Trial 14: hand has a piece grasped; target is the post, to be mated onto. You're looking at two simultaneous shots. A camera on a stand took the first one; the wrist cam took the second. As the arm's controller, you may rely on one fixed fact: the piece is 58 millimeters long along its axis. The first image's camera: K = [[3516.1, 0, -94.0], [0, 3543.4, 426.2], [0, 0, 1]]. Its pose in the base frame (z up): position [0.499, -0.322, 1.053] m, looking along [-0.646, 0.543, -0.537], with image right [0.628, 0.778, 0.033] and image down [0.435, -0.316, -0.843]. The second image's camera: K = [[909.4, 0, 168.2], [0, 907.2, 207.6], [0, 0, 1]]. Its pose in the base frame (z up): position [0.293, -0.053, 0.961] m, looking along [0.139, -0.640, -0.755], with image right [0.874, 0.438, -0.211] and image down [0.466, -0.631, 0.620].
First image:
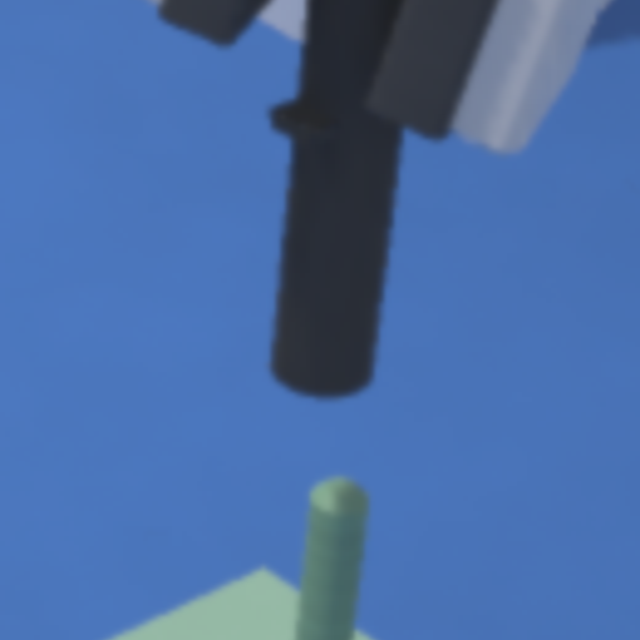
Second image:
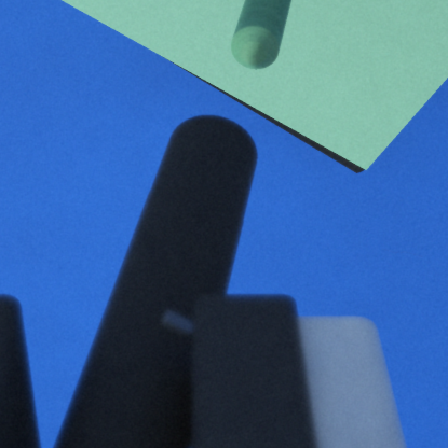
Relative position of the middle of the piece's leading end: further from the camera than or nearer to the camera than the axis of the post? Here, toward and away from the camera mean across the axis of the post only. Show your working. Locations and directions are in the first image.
The first image: leading end at (321, 373), post at (341, 486)
The second image: leading end at (213, 151), post at (253, 53)
Let g be the gap along the axis, d the offset away from the first image's camera, and s the offset to the right in the first image
s ≈ -3.2 mm
In the first image it looks 10.3 mm out along the axis: 0.84 g + 0.54 d = 10.3
In the second image it looks 11.3 mm out along the axis: 0.5 g - 0.78 d - 0.38 s = 11.3
Solving: g = 14.6 mm, d = -3.6 mm
Answer: nearer
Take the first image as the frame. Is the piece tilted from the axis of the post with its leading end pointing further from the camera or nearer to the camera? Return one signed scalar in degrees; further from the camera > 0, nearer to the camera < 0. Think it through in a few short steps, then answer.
If it were straight, the piece would be seen about 59° from end-on
It's seen about 59° from end-on
Its back end leans 59 - 59 = 0°
Answer: 0
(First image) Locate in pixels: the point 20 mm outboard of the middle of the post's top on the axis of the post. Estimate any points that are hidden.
(362, 307)
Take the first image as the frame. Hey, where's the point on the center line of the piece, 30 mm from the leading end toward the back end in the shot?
(353, 84)
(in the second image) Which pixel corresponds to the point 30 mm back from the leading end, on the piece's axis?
(151, 355)
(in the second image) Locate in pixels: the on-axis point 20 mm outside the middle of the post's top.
(225, 150)
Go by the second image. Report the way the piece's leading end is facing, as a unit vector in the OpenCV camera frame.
[0.21, -0.62, 0.76]
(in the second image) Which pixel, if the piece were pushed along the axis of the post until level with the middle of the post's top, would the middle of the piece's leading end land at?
(233, 82)
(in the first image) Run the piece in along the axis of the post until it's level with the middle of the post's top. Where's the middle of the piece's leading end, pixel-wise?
(306, 503)
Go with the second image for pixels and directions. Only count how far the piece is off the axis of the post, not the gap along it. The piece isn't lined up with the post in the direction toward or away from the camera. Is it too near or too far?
Too far
